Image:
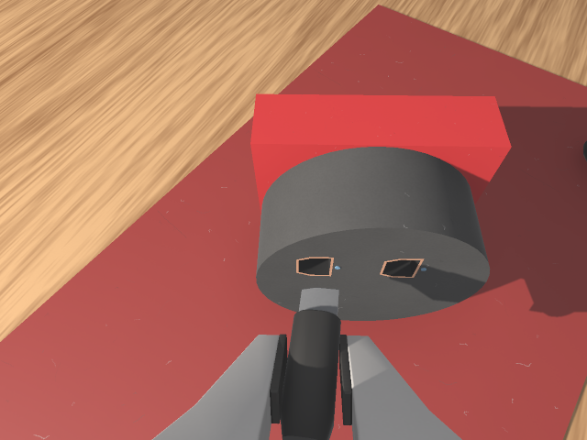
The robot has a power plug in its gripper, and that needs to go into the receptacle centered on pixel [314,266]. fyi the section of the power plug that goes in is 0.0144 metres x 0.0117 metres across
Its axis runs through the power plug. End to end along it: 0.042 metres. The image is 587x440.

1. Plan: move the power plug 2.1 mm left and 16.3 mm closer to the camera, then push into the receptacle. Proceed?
No. That move goes the wrong way. Tilt the power plug's tail end 6° right and 7° farther from the camera, pivoting on its tip. Roll it 3° clockwise, as seen from its tail end. Move the power plug 2.1 mm left and 16.3 mm farther from the camera. Then push it straight in.

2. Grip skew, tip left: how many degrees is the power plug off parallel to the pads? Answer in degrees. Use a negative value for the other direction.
-6

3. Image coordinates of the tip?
(320, 298)

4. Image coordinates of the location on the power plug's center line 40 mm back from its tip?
(305, 433)

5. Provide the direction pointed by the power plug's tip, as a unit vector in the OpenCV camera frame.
[0.13, -0.77, 0.63]

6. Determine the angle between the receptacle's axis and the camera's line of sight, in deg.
65°

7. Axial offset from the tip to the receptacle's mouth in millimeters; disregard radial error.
18.9 mm

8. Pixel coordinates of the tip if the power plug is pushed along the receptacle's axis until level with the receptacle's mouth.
(320, 246)

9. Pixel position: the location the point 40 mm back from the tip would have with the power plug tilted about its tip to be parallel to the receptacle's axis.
(321, 438)
